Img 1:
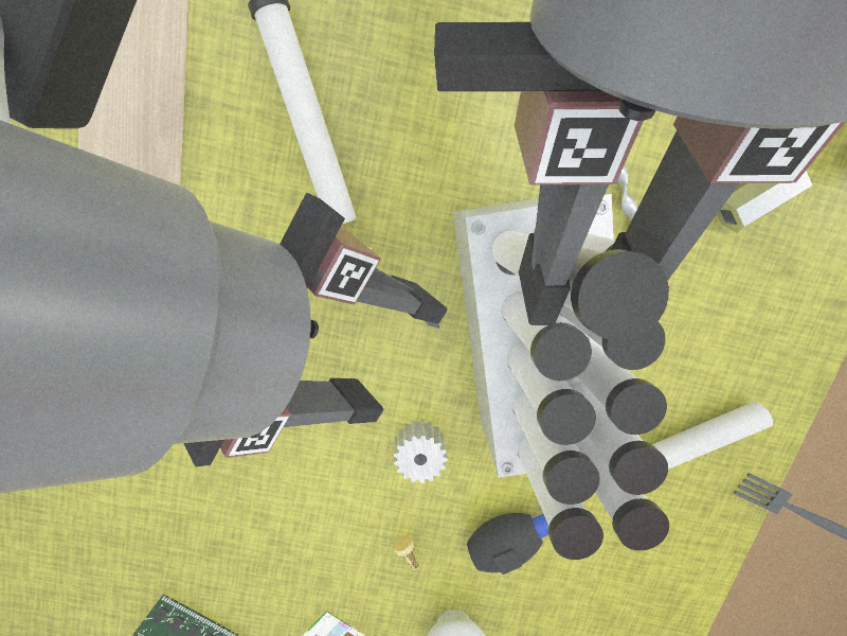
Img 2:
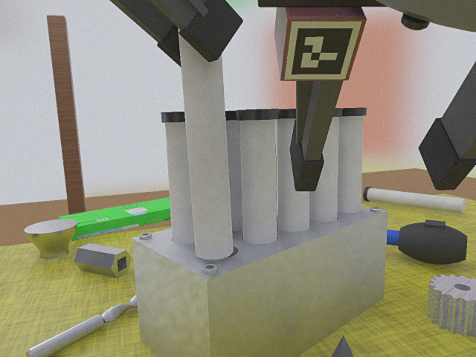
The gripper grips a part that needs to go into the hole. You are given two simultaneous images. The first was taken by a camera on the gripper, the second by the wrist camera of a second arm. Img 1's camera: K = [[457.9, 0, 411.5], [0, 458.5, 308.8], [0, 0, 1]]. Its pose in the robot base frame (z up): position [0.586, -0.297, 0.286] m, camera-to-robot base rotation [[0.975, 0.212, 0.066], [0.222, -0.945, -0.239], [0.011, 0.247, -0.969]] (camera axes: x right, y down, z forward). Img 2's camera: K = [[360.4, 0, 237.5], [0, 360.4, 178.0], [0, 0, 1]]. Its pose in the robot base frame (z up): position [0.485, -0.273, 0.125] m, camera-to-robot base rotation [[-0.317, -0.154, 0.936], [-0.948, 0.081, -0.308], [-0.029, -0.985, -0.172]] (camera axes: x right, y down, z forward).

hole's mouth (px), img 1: (513, 256)
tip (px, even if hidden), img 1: (509, 249)
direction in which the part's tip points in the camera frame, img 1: [-0.01, -0.22, 0.98]
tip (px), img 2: (214, 253)
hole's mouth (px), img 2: (219, 251)
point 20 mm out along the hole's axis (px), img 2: (217, 210)
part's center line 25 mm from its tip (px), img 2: (211, 202)
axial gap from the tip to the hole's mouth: 0.0004 m
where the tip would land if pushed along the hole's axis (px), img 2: (214, 254)
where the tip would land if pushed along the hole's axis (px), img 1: (509, 248)
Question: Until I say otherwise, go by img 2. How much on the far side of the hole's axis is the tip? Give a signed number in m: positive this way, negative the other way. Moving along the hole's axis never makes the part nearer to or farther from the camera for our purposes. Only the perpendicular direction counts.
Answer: -0.0038
